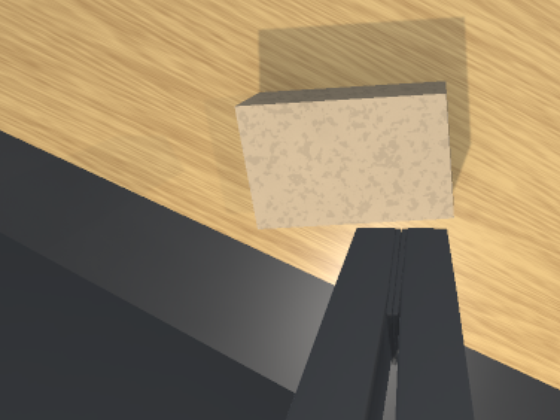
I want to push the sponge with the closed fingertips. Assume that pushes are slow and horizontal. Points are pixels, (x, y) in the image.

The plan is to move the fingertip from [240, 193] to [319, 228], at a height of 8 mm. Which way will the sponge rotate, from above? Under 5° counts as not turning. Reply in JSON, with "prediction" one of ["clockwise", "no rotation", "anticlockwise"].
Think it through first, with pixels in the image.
In the image, it goes mostly right.
The center of mass is at [353, 153]. Projected to the push's height, it's at [356, 149].
The push's line passes below the center of mass.
Pushing right, below the center of mass, turns it counterclockwise.
Answer: {"prediction": "anticlockwise"}
